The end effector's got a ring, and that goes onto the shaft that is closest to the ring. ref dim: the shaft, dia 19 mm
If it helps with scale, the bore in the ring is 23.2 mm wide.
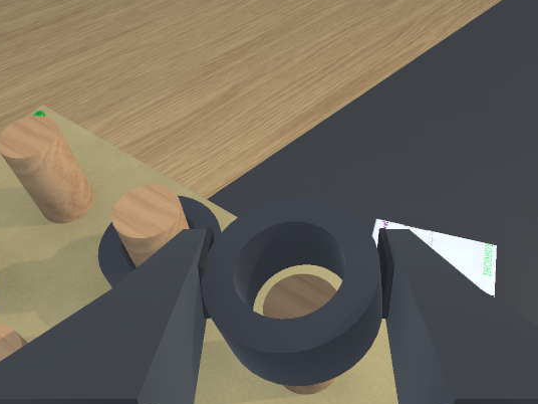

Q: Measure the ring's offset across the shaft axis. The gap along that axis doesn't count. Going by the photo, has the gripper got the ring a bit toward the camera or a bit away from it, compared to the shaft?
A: A bit toward the camera, 1.9 mm.

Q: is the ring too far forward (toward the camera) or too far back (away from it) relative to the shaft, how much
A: too far forward, 1.9 mm

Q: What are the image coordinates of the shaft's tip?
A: [302, 308]

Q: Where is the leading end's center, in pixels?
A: [301, 307]

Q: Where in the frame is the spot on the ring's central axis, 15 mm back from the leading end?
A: [290, 273]

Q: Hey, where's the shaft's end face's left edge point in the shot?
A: [262, 310]

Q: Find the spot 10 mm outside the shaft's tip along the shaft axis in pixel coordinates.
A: [301, 286]

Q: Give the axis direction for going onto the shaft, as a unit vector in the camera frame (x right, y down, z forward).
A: [0.04, 0.60, 0.80]

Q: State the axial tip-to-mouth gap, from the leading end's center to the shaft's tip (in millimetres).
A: 3.9 mm

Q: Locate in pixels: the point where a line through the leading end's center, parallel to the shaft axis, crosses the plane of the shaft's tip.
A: [302, 315]

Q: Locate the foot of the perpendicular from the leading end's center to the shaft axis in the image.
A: [301, 300]
